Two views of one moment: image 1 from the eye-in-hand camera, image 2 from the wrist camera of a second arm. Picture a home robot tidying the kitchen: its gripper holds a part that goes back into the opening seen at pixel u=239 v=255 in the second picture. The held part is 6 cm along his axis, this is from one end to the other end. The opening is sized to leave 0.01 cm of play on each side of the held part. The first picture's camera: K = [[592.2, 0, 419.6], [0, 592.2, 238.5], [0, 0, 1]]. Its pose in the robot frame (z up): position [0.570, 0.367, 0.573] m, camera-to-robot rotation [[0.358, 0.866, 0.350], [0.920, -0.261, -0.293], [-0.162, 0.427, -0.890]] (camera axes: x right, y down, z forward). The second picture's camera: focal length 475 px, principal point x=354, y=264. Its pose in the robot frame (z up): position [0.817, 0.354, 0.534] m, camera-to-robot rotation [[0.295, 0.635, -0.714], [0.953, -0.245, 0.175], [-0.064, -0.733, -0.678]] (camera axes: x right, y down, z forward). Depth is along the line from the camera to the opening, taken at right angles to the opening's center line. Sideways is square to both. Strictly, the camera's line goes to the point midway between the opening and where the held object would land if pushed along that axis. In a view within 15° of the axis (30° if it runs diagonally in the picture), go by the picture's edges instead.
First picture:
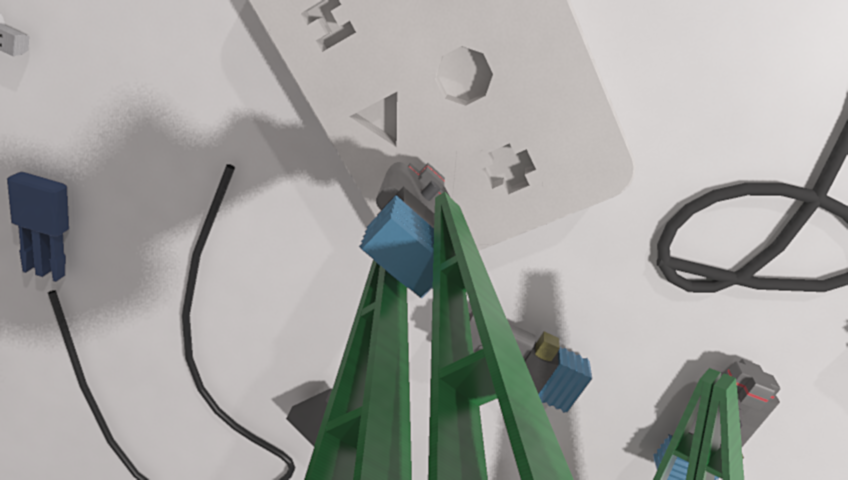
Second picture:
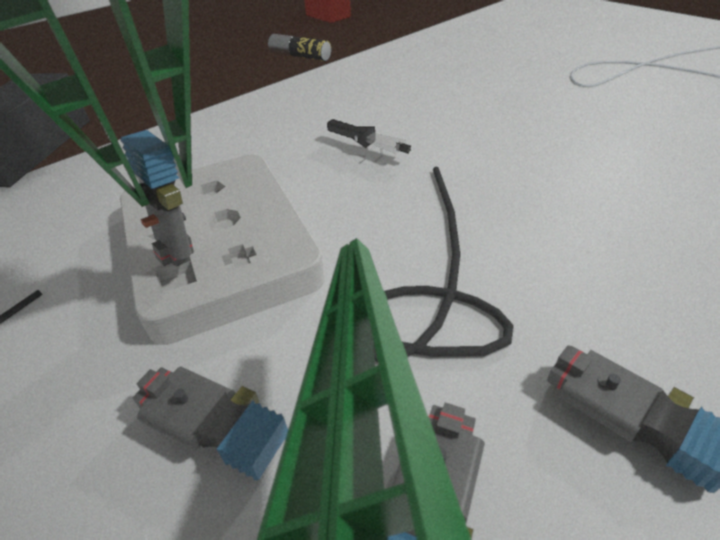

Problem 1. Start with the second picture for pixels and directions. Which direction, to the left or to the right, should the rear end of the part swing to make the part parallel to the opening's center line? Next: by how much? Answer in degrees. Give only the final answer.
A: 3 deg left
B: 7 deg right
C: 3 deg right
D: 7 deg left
D
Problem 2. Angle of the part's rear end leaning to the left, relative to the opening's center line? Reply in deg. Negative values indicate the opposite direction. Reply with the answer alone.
-7
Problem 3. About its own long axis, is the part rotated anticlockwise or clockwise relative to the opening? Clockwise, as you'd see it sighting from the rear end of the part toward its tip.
Anticlockwise
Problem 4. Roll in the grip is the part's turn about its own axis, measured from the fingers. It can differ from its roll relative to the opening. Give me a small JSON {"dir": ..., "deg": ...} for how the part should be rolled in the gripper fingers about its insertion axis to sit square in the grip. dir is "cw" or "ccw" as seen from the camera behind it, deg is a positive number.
{"dir": "cw", "deg": 11}
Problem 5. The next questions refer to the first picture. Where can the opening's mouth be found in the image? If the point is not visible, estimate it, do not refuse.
x=509, y=169
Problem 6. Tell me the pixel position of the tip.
x=420, y=186
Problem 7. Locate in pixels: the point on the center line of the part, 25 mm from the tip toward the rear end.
x=415, y=211
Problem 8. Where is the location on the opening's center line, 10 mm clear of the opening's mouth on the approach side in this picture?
x=508, y=179
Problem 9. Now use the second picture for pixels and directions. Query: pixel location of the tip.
x=175, y=256
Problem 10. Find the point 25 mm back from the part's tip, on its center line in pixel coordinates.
x=164, y=213
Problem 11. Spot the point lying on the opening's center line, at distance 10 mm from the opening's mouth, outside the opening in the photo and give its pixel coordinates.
x=234, y=240
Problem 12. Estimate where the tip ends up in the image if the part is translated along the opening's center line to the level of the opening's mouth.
x=178, y=263
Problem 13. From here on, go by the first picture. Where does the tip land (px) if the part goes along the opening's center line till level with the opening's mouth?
x=422, y=181
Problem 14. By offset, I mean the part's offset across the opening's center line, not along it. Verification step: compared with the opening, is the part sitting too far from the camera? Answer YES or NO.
YES
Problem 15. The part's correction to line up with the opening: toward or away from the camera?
Toward
